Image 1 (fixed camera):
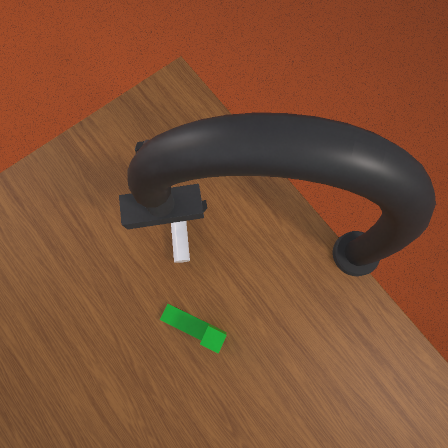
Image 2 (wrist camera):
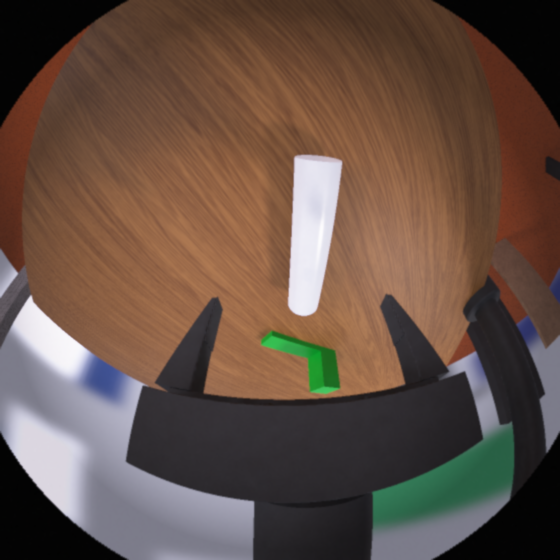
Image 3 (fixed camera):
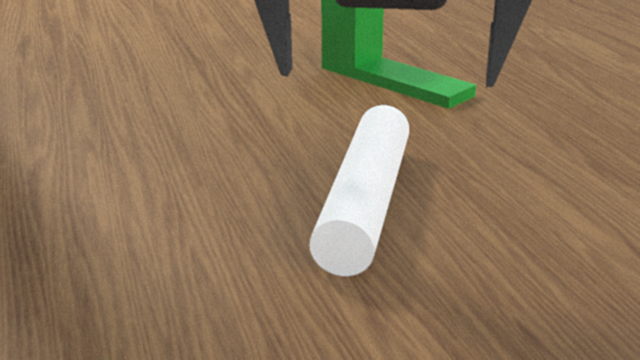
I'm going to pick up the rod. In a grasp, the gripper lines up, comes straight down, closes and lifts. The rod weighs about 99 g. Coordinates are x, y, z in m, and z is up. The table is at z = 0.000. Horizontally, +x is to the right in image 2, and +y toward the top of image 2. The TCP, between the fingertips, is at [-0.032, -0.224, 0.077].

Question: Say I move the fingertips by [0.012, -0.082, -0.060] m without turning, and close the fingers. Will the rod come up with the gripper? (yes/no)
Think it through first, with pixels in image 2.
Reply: Open fingertips: [259, 310] and [349, 308]
Their height above the table: 0.017 m
Way in: clear.
Between the pads: nothing. They close 0.003 m to the side of it.
Answer: no

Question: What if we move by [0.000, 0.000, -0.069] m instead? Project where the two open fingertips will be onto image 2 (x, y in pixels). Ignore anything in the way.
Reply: [239, 242] and [354, 240]

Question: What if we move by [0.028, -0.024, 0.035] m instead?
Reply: [266, 375] and [417, 361]

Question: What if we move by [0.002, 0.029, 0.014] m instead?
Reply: [206, 285] and [413, 282]

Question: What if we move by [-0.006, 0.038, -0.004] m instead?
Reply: [197, 247] and [393, 245]

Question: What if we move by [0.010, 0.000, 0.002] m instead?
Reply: [235, 305] and [395, 301]

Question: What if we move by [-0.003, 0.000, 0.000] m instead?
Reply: [216, 303] and [378, 300]

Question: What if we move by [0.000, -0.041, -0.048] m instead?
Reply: [241, 292] and [350, 290]

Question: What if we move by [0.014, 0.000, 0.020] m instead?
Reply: [237, 331] and [410, 323]
